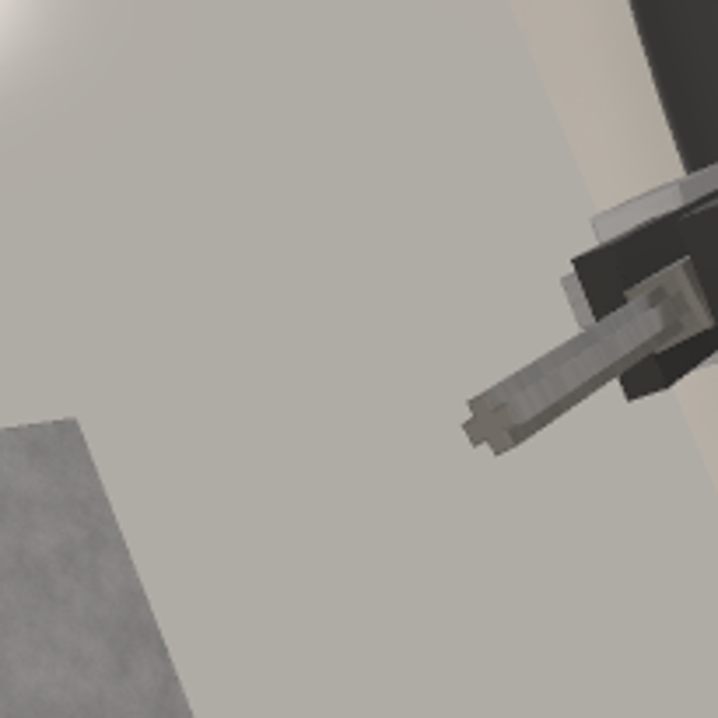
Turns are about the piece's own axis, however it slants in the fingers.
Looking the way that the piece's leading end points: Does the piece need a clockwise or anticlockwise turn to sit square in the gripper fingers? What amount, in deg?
anticlockwise, 7 degrees
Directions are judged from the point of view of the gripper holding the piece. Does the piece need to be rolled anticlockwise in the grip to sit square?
yes
